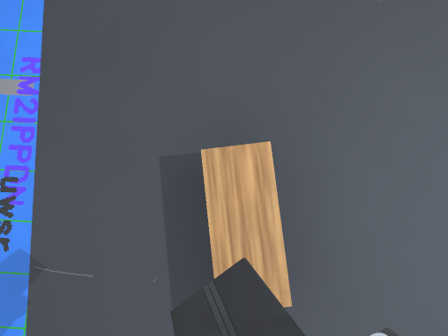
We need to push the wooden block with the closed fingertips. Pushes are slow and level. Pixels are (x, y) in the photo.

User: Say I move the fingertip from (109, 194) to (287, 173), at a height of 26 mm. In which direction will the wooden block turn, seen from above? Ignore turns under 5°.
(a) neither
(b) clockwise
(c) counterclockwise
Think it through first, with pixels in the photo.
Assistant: In the photo, it goes mostly right.
The center of mass is at (245, 226).
The push's line passes above the center of mass.
Pushing right, above the center of mass, turns it clockwise.
Answer: b
